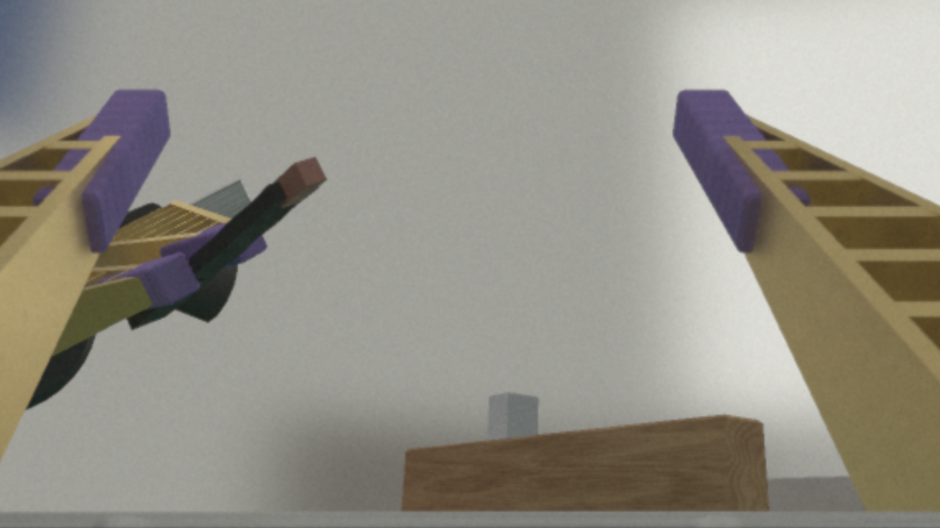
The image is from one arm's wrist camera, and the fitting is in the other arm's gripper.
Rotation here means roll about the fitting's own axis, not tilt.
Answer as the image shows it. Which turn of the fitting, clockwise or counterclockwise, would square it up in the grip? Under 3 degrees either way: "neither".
Counterclockwise
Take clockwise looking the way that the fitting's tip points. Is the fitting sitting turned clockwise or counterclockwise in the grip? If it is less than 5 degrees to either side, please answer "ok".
Counterclockwise
